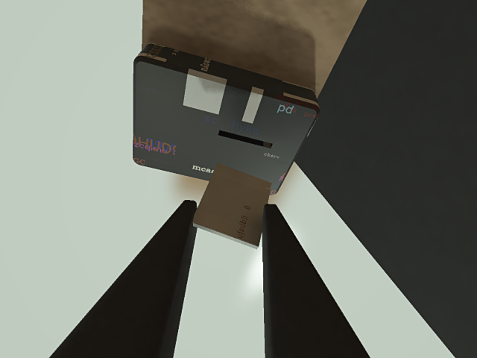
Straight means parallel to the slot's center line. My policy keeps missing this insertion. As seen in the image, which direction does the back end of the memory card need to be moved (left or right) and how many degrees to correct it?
Right, 9.4 degrees
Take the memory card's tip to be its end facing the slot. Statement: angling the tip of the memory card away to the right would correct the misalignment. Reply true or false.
false
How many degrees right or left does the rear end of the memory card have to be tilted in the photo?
9.4° right.
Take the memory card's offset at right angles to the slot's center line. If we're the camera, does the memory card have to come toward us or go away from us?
toward us
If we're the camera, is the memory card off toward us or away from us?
away from us
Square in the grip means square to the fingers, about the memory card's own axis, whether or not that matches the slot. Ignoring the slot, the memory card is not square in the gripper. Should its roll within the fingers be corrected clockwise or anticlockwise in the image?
Anticlockwise
